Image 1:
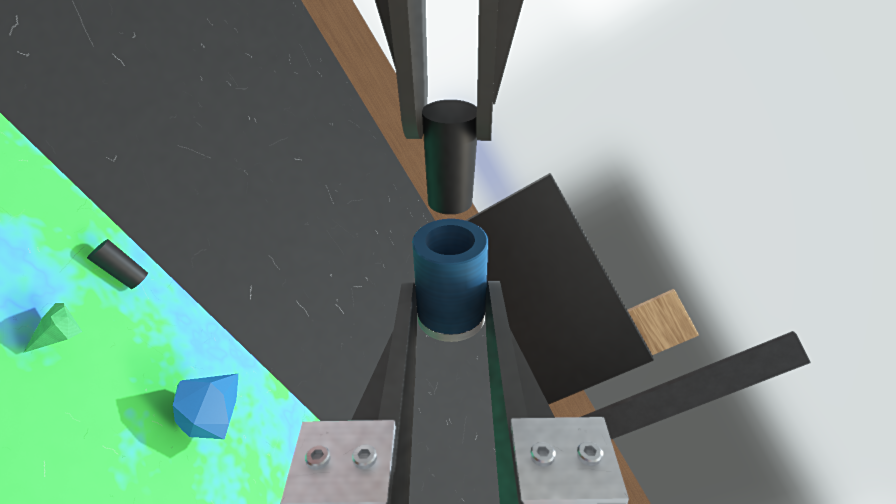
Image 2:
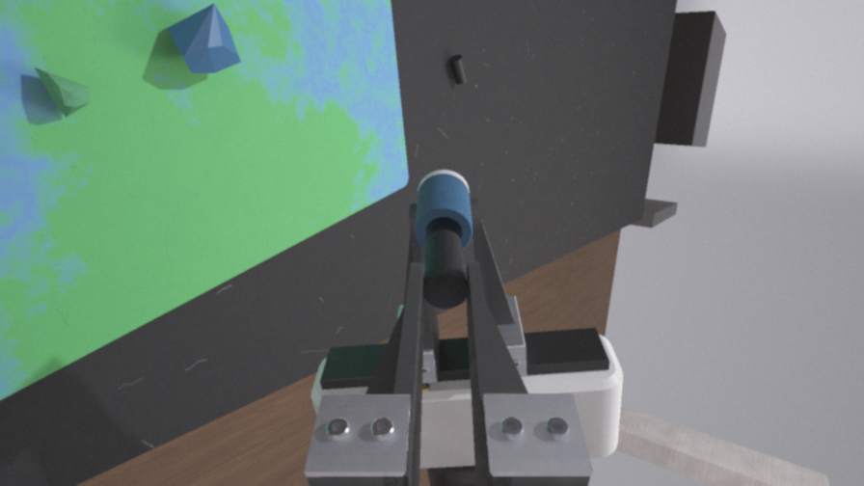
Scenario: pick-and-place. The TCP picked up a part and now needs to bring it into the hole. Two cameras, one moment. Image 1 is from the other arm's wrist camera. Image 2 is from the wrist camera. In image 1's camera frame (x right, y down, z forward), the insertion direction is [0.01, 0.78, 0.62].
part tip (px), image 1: [450, 201]
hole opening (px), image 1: [450, 239]
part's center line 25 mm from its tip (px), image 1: [450, 111]
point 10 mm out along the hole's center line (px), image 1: [449, 208]
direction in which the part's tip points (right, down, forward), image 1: [0.00, 0.78, 0.63]
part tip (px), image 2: [443, 244]
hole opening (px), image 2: [443, 232]
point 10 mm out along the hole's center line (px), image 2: [443, 248]
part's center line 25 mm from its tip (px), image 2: [445, 291]
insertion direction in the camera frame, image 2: [0.01, -0.56, 0.83]
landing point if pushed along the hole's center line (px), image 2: [443, 227]
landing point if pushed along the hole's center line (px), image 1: [450, 234]
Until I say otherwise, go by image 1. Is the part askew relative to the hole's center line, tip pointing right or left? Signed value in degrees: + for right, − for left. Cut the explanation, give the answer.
-1
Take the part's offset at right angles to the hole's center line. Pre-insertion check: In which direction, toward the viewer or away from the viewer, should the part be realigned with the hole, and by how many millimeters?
Toward the viewer, 2.4 mm
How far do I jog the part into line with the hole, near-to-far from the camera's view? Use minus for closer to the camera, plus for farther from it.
-2.4 mm
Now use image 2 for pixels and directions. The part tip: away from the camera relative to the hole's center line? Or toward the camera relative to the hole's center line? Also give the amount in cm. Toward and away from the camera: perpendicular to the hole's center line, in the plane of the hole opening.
toward, 0.24 cm
